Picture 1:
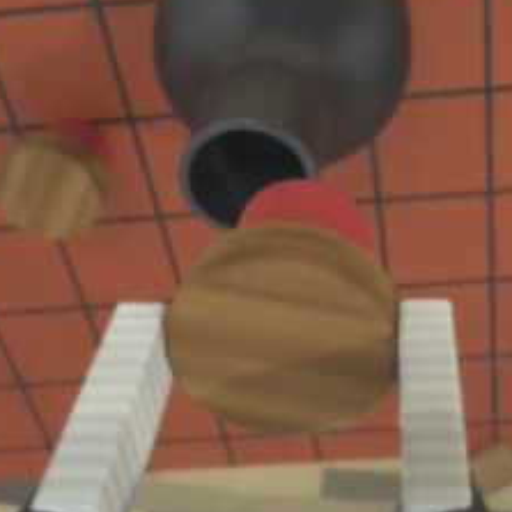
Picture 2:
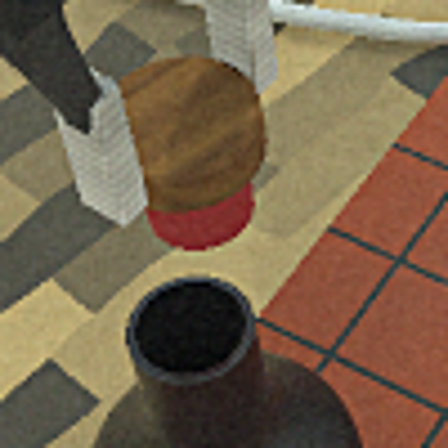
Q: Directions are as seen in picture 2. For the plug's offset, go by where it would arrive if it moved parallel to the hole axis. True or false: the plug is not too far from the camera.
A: False

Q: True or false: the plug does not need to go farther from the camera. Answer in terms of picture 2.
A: True

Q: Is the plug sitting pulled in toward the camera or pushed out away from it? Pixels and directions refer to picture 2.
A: Pushed out away from the camera, 10.7 mm.

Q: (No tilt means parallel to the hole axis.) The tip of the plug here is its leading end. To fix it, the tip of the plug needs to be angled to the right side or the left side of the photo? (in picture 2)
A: It needs to be angled to the left side.

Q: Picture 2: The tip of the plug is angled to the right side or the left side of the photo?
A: It is angled to the right side.

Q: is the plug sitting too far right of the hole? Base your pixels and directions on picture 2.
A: yes

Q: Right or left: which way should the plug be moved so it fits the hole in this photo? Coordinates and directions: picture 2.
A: left
